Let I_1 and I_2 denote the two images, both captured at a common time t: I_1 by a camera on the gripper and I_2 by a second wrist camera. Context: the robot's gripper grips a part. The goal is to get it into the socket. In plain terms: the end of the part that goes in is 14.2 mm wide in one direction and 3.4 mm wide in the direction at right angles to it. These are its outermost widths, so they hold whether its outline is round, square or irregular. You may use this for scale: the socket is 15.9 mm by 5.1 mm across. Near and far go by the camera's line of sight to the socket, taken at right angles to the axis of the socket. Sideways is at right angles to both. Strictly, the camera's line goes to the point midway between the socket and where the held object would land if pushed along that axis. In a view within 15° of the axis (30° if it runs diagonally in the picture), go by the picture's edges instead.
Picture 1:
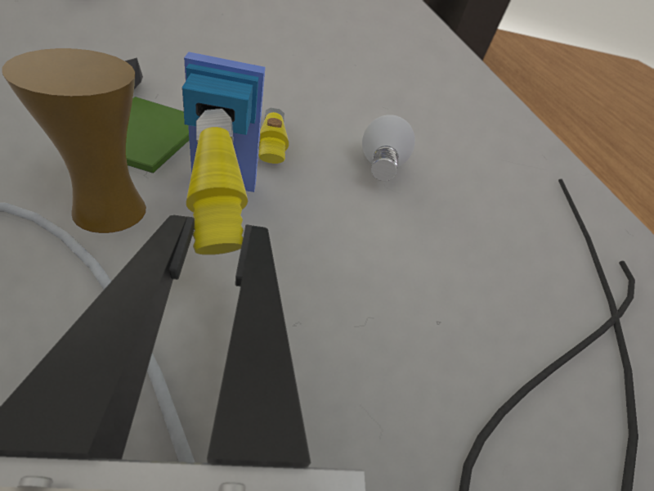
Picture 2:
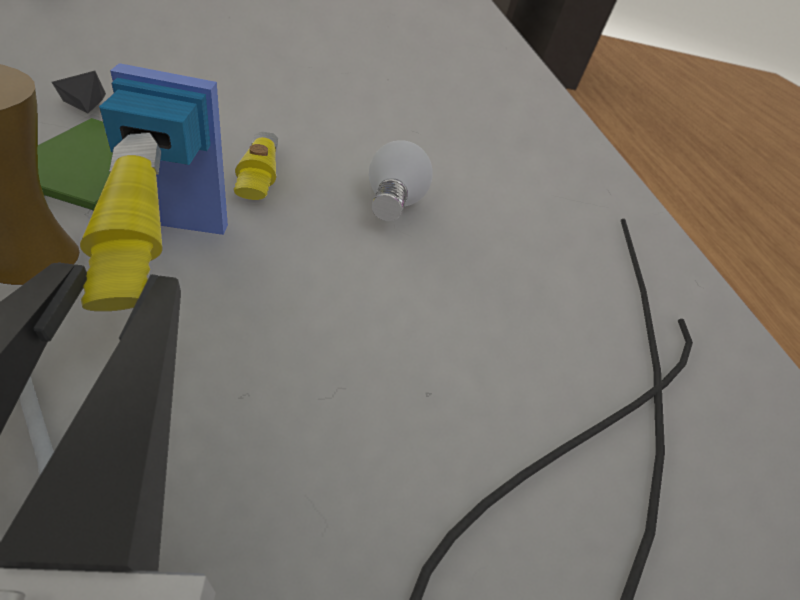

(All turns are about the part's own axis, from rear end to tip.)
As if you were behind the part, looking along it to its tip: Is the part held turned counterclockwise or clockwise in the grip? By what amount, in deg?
10 degrees counterclockwise

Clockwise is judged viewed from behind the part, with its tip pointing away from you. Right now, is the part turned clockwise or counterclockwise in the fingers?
counterclockwise

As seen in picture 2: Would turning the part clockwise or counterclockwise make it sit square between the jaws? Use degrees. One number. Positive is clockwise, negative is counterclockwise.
10

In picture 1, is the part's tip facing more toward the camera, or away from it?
away

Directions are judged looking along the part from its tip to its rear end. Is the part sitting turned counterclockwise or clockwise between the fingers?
clockwise
